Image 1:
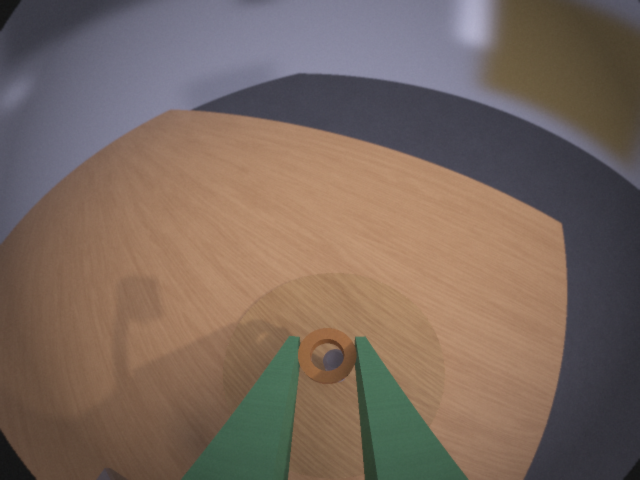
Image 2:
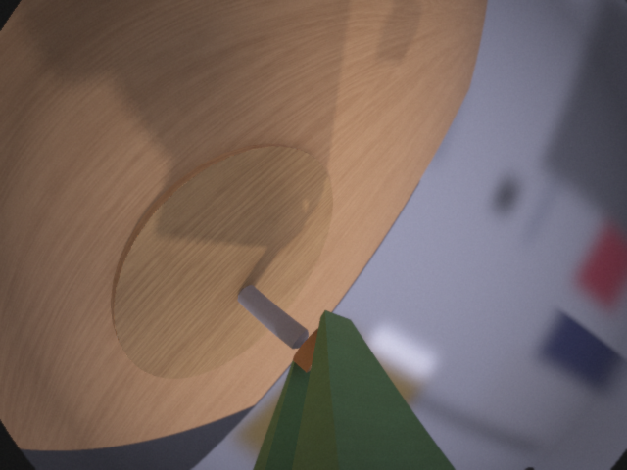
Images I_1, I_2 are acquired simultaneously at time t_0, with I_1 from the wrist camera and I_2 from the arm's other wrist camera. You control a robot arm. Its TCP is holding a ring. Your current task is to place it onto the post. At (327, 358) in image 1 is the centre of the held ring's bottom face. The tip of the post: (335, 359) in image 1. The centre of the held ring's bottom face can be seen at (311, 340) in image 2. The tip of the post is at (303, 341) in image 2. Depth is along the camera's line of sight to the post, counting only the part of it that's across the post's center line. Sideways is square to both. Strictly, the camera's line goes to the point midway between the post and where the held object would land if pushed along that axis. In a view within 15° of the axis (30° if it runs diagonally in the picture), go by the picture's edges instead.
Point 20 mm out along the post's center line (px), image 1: (334, 349)
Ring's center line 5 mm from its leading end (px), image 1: (327, 356)
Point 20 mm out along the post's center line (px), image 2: (336, 365)
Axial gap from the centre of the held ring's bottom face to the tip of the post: 3 mm
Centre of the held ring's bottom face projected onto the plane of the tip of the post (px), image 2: (306, 336)
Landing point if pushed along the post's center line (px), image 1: (327, 359)
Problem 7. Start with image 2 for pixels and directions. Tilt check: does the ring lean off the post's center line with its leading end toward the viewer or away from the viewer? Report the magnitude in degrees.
0.2 deg away
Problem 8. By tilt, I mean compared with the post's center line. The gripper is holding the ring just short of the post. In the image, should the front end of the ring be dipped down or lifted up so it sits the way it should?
down
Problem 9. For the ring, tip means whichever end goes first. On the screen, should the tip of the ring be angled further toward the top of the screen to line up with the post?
No
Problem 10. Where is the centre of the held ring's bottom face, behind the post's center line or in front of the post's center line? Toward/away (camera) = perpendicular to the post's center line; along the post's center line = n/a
In front
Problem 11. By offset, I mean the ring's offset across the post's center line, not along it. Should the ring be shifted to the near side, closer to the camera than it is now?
No
